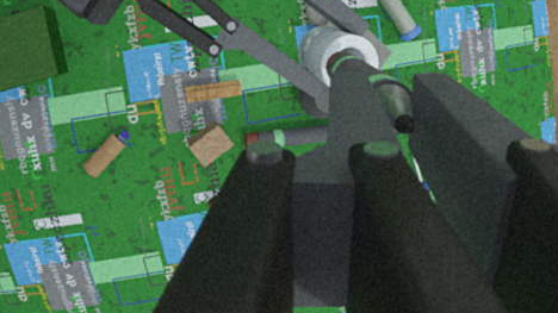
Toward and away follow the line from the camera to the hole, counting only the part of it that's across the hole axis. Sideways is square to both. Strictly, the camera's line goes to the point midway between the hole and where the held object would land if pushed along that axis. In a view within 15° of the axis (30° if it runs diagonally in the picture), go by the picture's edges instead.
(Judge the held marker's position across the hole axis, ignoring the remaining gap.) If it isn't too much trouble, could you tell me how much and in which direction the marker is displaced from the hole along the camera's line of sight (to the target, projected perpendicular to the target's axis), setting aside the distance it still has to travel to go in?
7.5 mm toward the camera
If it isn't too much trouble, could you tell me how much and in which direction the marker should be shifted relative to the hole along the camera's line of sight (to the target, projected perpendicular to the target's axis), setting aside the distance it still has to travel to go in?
7.5 mm away from the camera
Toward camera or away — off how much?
7.5 mm toward the camera.
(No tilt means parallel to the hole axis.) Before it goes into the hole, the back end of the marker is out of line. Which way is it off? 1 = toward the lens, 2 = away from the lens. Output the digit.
1
